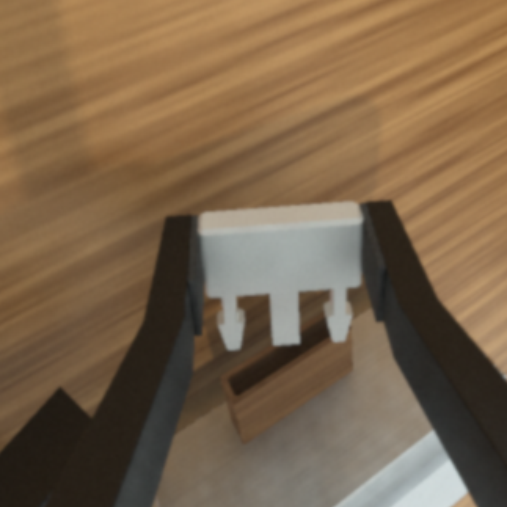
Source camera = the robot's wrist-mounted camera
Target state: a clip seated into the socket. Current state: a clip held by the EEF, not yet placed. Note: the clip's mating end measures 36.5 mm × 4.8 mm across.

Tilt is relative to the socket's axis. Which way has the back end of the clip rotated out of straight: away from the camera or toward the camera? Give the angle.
Away from the camera, 7°

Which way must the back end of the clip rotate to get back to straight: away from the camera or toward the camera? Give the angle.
Toward the camera, 7°

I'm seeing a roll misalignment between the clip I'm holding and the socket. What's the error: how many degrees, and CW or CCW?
26° CW

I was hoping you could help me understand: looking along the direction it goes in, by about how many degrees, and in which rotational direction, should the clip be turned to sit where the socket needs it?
26° counterclockwise

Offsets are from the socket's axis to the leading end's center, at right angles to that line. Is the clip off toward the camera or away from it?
toward

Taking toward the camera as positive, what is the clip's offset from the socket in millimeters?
2 mm

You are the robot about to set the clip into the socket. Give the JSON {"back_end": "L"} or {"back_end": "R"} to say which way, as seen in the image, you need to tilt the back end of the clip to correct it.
{"back_end": "L"}

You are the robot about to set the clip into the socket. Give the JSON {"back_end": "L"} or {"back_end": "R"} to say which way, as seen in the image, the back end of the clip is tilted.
{"back_end": "R"}

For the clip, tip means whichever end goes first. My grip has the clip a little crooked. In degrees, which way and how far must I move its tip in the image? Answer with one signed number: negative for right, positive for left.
-4°
